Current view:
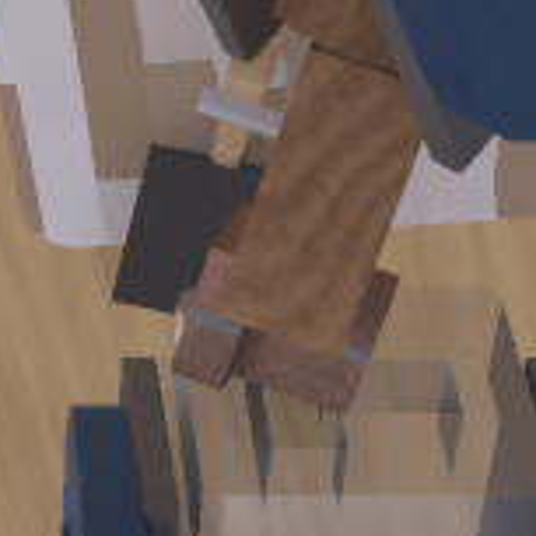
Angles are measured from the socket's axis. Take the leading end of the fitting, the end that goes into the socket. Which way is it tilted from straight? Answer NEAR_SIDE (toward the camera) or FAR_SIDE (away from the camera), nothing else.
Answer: NEAR_SIDE
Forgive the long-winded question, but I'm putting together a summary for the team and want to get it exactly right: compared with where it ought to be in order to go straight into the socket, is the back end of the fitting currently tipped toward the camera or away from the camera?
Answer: Away
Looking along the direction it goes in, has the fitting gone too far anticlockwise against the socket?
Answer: No
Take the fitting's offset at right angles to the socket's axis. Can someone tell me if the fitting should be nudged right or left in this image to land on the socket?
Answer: It should be nudged right.
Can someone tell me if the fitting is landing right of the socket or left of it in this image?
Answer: It's landing left of it.
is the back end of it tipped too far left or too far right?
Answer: right
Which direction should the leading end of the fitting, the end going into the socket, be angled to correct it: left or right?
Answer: right
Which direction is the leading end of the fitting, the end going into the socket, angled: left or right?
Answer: left
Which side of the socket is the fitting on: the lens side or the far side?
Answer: the lens side
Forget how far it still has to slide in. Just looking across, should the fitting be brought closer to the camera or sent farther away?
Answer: farther away
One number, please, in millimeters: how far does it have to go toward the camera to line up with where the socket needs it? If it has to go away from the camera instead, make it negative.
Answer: -2.8 mm
